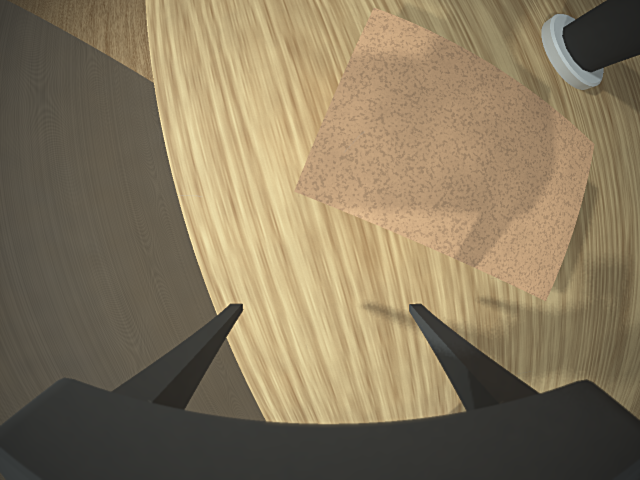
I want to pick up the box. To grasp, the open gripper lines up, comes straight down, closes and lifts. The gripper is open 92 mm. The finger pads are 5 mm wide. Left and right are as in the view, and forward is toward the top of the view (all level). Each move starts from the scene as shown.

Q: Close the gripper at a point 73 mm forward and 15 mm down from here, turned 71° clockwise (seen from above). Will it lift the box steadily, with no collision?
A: No

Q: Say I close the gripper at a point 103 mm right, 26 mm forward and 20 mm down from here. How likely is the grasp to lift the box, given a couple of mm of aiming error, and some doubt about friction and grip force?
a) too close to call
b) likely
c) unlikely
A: c
